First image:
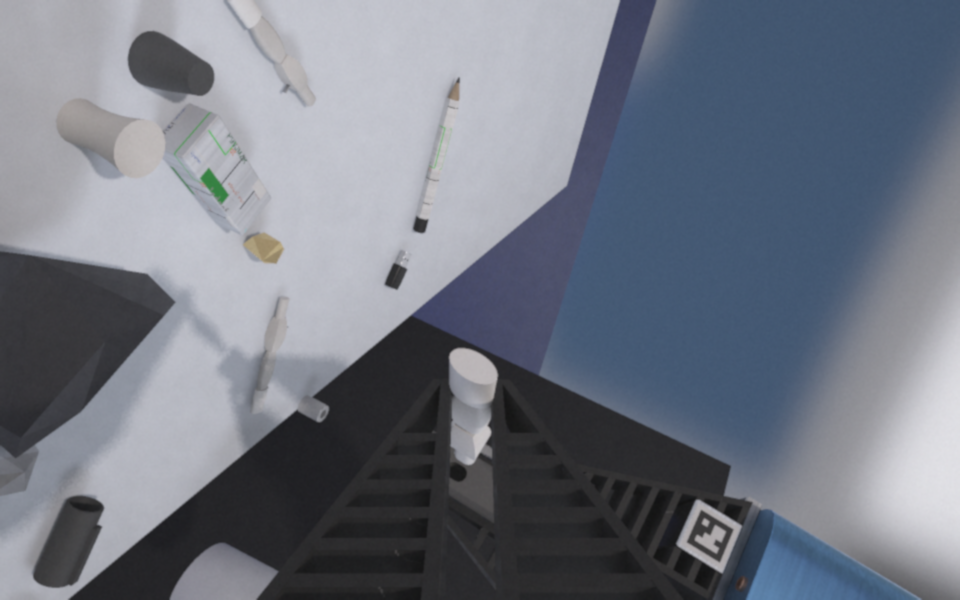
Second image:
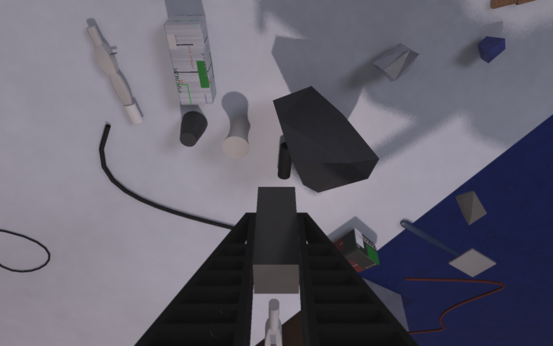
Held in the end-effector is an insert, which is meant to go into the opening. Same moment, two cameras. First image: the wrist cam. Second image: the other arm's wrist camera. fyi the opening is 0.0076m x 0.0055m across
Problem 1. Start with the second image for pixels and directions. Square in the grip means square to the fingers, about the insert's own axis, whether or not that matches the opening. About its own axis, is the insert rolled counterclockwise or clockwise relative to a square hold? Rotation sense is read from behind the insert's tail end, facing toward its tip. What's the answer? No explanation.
Clockwise
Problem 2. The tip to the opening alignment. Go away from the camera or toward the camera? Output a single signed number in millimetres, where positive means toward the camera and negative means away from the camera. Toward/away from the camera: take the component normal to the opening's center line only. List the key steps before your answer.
Tip at (274, 304), opening at (277, 254)
Gap along the axis ≈ 26.9 mm
Pushed straight in, it lands at (273, 260)
Its miss has a component of 5.6 px toward the camera
Scale that way ≈ 1.88 px/mm
Offset = 5.6 / 1.88 = 3.0 mm
Answer: -3.0
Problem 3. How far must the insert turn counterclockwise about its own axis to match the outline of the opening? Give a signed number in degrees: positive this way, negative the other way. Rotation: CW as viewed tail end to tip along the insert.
1
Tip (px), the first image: (465, 455)
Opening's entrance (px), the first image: (456, 471)
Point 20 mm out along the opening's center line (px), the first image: (454, 459)
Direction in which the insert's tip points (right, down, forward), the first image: [-0.04, 0.43, 0.90]
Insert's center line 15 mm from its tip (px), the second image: (273, 326)
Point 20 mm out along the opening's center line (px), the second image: (277, 288)
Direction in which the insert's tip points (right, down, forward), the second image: [0.02, -0.84, -0.54]
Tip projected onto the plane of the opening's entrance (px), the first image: (466, 472)
